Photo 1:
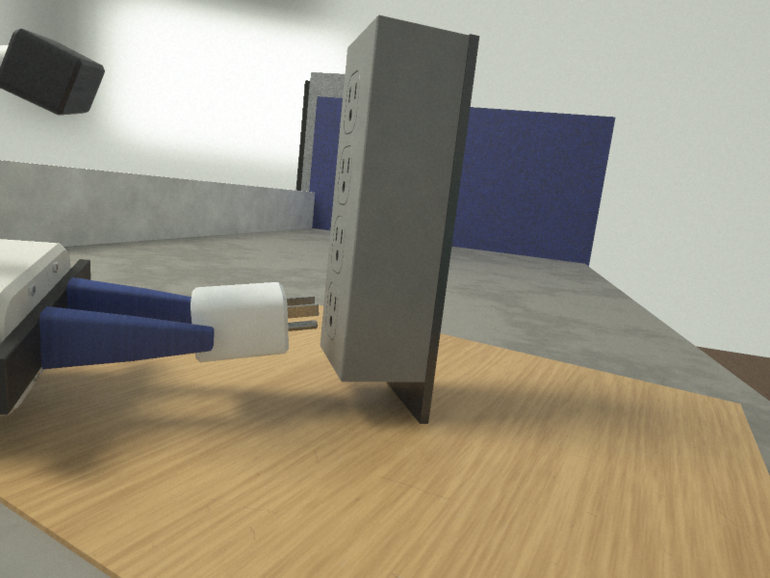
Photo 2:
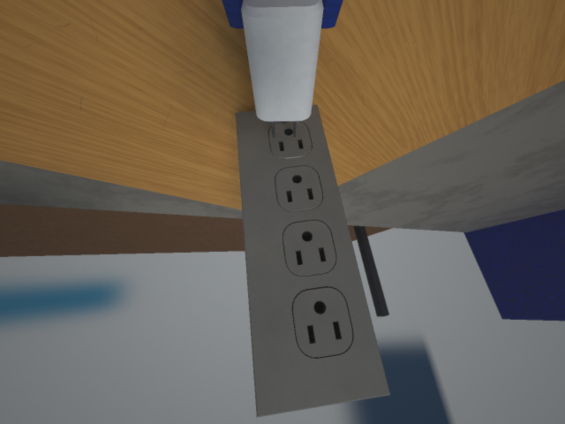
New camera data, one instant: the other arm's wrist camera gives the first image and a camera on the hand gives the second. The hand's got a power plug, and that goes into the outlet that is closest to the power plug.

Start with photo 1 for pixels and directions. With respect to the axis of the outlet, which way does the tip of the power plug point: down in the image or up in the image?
up
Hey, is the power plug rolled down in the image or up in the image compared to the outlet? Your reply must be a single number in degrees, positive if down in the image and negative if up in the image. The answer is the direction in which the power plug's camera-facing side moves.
8
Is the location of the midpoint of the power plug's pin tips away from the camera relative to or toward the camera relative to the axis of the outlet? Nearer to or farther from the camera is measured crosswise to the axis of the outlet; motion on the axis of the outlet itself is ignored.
toward
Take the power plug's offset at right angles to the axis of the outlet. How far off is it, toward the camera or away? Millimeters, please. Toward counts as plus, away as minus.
+3.5 mm
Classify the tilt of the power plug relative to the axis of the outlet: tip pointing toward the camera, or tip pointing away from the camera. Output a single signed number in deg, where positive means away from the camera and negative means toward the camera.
-2
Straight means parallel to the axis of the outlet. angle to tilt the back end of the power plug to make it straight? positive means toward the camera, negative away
+2°
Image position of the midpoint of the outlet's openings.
(331, 310)
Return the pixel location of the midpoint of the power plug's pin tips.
(316, 314)
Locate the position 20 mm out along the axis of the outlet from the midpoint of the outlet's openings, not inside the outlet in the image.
(295, 309)
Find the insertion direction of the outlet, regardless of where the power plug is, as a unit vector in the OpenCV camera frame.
[0.95, 0.05, 0.31]
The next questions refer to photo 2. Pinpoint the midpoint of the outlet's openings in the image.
(289, 138)
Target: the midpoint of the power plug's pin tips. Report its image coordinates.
(283, 128)
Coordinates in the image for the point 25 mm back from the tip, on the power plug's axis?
(283, 89)
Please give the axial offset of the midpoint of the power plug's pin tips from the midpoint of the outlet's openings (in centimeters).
0.90
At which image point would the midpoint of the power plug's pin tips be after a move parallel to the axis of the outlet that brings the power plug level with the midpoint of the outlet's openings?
(283, 137)
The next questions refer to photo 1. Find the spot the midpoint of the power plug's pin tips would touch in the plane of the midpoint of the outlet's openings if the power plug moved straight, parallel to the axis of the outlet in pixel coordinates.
(333, 314)
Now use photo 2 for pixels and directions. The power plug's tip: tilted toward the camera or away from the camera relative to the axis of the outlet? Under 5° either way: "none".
toward
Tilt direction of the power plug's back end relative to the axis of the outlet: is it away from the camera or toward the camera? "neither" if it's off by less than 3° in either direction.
away
